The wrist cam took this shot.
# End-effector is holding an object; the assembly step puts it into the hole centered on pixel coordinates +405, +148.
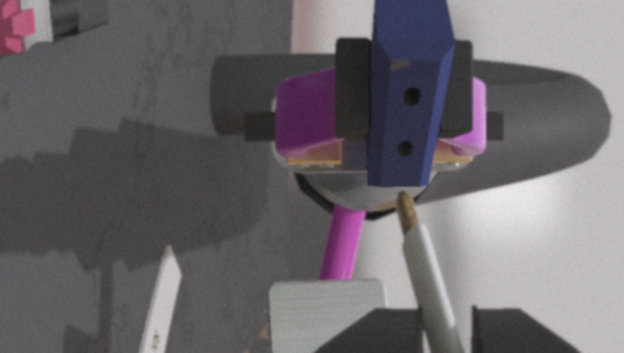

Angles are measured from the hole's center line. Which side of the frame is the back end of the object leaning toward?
Right

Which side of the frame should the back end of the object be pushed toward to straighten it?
Left

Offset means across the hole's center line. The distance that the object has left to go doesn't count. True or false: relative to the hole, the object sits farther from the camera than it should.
False

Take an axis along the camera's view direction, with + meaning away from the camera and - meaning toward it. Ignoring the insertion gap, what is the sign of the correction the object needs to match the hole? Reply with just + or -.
+

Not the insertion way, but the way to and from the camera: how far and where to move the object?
15.2 mm farther from the camera

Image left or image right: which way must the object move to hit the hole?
Image right

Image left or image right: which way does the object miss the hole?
Image left
